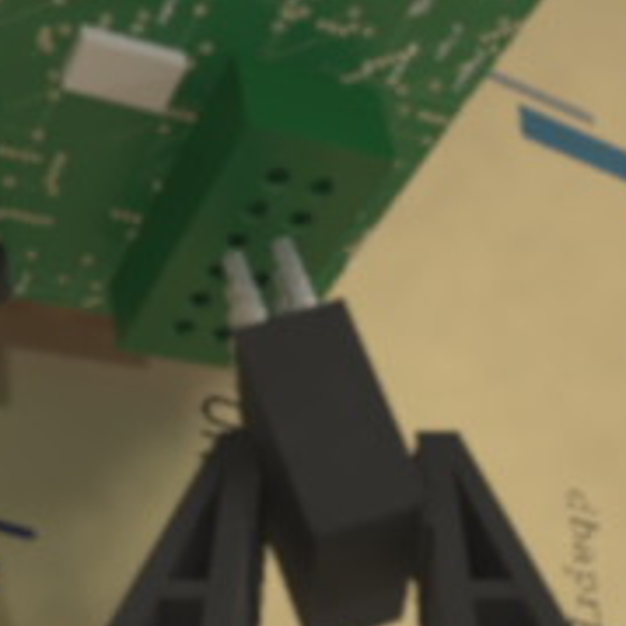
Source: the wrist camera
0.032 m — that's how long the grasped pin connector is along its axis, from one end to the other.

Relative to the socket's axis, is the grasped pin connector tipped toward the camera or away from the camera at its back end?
away
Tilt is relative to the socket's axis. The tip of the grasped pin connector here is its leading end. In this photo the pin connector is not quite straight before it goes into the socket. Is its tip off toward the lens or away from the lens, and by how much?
Toward the lens, 6°
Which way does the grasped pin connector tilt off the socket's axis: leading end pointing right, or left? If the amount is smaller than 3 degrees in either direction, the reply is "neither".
left
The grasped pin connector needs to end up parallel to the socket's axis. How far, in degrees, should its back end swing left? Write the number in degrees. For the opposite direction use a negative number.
+10
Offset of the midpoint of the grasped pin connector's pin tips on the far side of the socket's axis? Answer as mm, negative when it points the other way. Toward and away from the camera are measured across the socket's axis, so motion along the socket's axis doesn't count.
0.0
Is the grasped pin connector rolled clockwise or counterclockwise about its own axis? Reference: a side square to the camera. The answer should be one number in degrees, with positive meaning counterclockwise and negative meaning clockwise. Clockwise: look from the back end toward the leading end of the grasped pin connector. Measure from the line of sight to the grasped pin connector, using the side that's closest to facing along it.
-11
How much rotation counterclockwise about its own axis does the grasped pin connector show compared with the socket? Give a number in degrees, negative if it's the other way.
+27
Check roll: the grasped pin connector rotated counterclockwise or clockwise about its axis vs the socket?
counterclockwise
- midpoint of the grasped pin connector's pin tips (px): (258, 320)
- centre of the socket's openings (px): (248, 262)
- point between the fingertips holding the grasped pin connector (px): (339, 490)
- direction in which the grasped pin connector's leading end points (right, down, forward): [-0.34, -0.86, 0.37]
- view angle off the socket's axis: 50 degrees
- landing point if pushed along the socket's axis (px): (248, 262)
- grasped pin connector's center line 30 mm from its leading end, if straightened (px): (303, 563)
